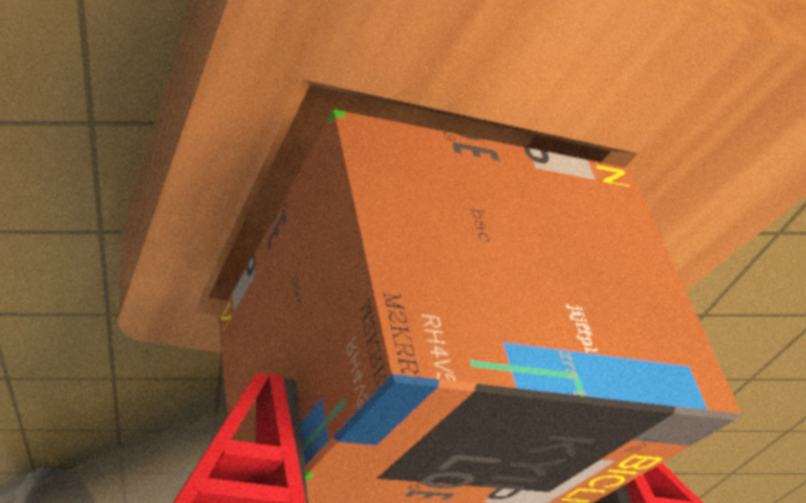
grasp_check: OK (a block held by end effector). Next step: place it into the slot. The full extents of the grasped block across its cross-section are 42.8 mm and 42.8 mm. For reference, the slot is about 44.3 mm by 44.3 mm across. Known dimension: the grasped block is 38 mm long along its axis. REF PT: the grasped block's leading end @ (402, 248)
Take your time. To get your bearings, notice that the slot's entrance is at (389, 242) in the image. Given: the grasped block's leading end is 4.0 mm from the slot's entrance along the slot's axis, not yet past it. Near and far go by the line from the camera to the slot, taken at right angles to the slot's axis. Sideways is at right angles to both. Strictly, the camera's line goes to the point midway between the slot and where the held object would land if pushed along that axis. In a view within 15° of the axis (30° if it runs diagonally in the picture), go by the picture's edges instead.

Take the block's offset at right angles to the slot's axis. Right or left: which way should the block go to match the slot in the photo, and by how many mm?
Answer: Left, 2 mm
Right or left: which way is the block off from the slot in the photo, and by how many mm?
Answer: Right, 2 mm
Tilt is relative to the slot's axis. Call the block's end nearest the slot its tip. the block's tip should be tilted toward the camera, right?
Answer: no
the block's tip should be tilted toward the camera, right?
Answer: no
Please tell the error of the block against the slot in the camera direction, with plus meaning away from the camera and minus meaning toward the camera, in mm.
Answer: -3 mm
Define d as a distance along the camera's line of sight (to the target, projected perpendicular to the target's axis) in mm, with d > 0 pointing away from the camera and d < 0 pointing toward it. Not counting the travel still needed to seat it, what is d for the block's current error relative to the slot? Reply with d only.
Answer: -3
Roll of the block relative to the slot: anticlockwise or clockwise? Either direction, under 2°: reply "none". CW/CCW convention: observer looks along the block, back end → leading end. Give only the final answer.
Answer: none
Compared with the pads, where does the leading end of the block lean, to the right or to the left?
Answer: left
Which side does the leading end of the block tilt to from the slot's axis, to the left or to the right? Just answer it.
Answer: left
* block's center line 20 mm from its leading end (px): (431, 362)
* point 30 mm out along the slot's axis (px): (420, 412)
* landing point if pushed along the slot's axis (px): (398, 228)
